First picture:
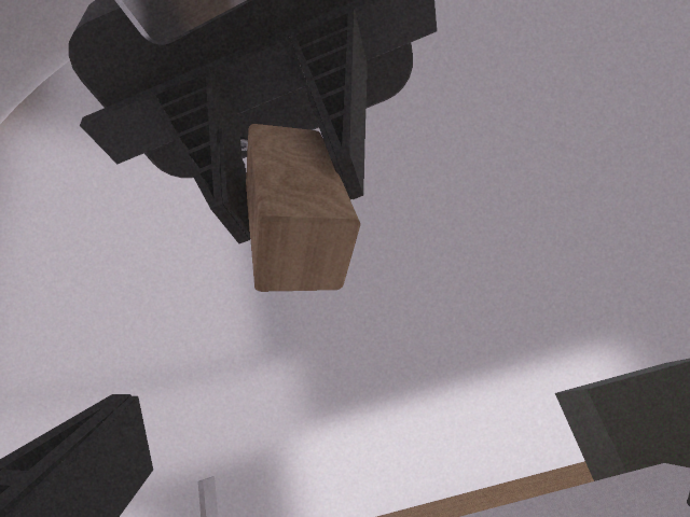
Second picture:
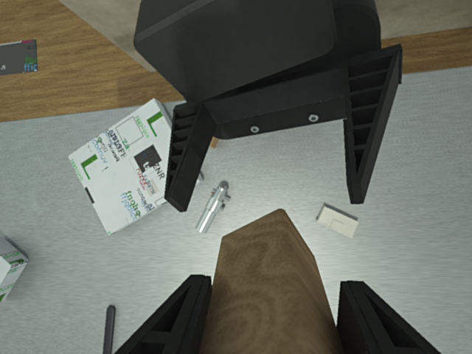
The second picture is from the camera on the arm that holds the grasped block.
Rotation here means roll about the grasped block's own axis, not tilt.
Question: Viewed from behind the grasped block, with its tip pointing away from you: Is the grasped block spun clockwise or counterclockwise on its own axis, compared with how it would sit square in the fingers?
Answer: Counterclockwise
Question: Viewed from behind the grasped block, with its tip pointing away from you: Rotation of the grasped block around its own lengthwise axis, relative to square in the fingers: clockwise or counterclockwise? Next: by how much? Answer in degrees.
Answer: 30 degrees counterclockwise
